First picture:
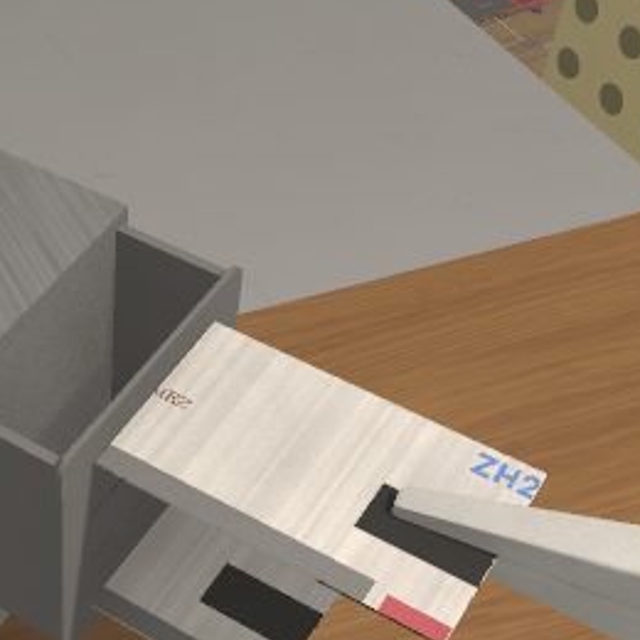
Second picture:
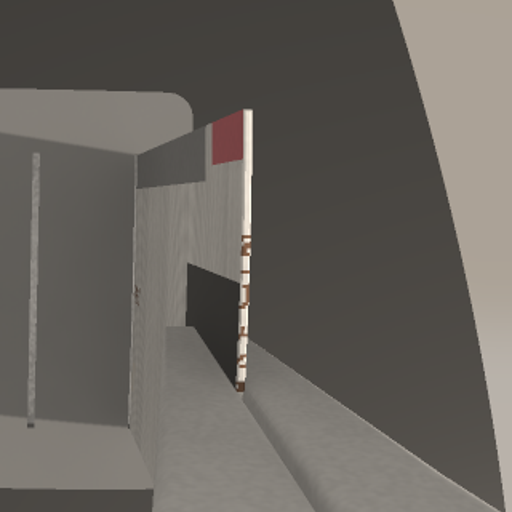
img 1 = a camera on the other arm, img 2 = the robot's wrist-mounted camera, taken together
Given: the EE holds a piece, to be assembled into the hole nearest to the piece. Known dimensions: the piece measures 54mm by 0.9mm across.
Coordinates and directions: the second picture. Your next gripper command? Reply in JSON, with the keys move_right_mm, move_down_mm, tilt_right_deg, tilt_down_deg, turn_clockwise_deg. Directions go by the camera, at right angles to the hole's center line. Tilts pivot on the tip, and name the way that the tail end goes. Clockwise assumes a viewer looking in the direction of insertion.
{"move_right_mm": 0.0, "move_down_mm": 0.0, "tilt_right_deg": 0, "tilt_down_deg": 0, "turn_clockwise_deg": 0}
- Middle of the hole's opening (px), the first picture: (155, 389)
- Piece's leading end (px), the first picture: (156, 389)
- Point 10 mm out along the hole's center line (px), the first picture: (191, 407)
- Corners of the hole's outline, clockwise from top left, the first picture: (212, 322), (212, 325), (94, 462), (94, 458)
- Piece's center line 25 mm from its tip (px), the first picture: (248, 435)
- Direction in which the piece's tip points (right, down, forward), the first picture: [-0.81, -0.43, 0.40]
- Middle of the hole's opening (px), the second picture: (135, 293)
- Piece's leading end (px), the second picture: (136, 293)
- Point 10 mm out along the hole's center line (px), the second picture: (142, 299)
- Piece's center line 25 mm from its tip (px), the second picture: (154, 309)
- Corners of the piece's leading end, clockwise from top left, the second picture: (136, 162), (141, 162), (134, 421), (129, 421)
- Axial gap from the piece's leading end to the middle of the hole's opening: 0.2 mm
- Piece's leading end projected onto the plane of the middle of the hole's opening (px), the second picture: (136, 293)
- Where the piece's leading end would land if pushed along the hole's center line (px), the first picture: (155, 389)
